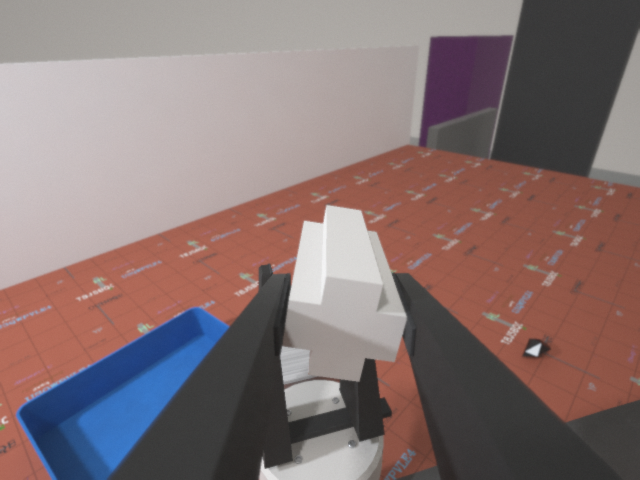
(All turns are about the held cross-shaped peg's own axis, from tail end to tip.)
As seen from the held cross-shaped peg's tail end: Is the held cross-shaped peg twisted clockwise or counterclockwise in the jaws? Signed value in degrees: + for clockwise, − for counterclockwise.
10
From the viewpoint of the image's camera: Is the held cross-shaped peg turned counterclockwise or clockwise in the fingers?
Clockwise
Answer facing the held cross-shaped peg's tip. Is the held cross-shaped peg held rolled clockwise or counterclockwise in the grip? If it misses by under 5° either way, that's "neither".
Counterclockwise
